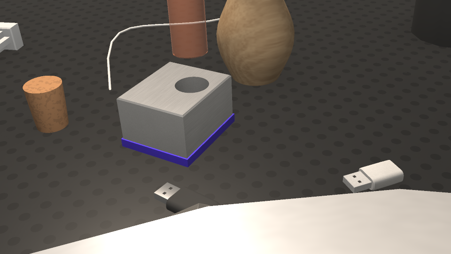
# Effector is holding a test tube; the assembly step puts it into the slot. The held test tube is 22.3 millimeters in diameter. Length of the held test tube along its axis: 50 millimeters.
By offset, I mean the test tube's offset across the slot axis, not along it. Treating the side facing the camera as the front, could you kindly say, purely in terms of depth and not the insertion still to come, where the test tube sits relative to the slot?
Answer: In front of it
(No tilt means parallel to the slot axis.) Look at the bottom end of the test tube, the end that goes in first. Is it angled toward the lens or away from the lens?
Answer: toward
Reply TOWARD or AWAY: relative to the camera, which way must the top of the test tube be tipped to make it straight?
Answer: TOWARD
